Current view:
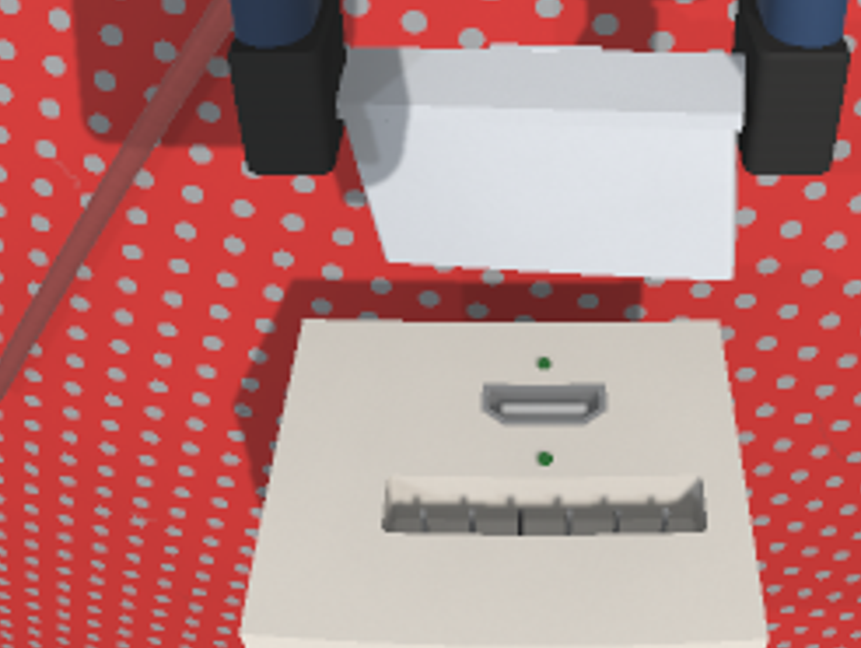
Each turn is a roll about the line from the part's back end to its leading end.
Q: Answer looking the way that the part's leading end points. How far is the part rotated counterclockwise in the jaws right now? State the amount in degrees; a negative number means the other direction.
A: -10

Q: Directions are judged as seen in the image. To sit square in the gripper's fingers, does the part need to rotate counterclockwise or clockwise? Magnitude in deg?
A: counterclockwise, 10 degrees
